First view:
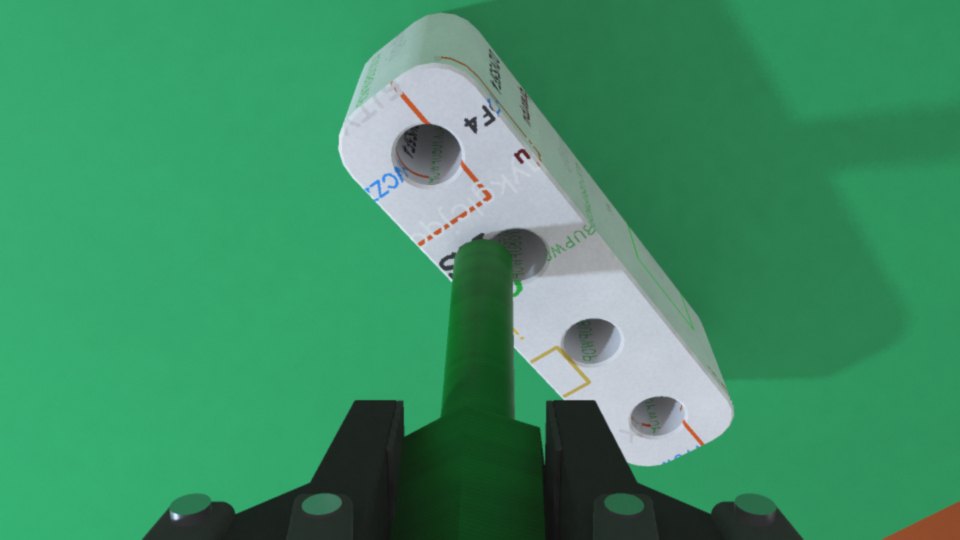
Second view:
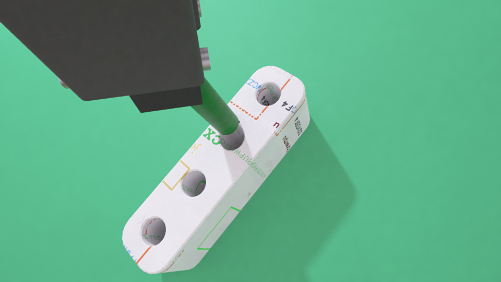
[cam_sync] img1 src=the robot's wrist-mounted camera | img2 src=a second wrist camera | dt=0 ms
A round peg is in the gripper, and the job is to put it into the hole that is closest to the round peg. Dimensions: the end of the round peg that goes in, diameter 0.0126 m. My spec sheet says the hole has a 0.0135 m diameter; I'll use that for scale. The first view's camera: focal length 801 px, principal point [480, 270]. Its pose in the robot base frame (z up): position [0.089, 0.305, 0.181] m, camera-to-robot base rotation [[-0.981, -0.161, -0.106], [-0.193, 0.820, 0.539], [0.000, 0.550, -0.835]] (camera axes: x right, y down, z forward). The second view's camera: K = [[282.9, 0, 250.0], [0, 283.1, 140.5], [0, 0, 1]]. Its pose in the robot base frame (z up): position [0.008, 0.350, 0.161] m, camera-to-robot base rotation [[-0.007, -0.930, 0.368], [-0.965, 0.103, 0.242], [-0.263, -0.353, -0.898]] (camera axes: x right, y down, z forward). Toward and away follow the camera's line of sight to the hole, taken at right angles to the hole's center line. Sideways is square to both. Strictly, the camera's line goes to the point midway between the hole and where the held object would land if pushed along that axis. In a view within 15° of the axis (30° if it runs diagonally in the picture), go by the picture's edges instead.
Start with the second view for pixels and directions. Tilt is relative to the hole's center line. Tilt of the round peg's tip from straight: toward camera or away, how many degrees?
Toward, 3°

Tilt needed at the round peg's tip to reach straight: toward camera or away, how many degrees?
Away, 3°

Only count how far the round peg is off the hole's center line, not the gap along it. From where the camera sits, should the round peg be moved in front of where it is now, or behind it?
in front

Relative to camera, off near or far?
Far

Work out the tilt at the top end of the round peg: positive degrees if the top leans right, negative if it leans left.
-2°
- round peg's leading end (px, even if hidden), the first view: [483, 258]
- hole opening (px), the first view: [516, 256]
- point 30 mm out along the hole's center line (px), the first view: [522, 343]
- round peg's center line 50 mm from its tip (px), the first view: [477, 434]
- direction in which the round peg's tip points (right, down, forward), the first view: [0.02, -0.59, 0.80]
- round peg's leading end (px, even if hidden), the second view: [228, 125]
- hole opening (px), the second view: [231, 137]
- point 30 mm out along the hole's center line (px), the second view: [208, 111]
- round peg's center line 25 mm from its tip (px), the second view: [206, 102]
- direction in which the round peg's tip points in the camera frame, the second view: [0.32, 0.36, 0.88]
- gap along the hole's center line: 0.4 mm
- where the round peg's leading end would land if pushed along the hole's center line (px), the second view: [228, 125]
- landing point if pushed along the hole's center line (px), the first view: [483, 257]

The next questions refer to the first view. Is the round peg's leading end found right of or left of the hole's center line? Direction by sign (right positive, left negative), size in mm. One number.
-7.1

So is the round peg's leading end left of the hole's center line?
yes
